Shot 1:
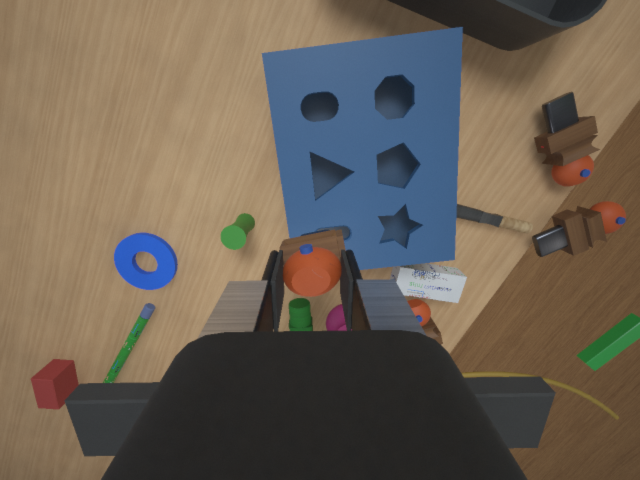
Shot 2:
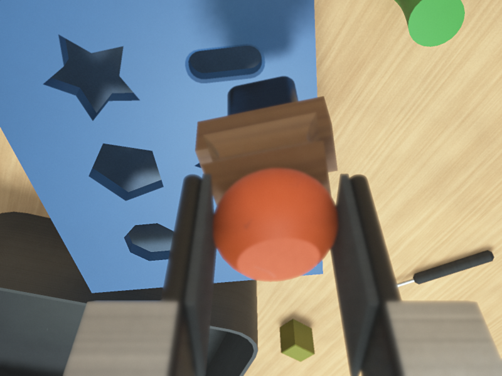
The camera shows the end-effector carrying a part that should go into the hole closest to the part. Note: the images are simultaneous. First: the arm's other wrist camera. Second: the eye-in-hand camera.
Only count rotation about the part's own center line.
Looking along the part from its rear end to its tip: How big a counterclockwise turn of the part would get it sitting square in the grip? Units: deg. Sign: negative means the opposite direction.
-11.9
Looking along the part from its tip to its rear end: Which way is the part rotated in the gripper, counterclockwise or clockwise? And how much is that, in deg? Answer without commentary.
Clockwise, 11.9°
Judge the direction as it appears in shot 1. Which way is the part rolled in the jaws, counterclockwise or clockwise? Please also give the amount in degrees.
Counterclockwise, 11.9°
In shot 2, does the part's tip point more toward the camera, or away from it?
Away
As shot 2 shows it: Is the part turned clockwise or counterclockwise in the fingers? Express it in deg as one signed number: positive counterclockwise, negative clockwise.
+11.9
